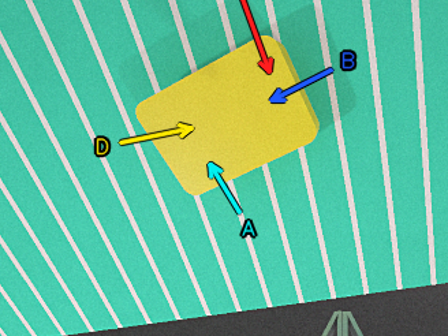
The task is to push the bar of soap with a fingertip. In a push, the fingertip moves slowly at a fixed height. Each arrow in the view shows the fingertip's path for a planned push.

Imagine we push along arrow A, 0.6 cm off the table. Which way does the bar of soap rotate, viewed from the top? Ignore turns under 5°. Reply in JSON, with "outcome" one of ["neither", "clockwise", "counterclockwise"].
{"outcome": "clockwise"}
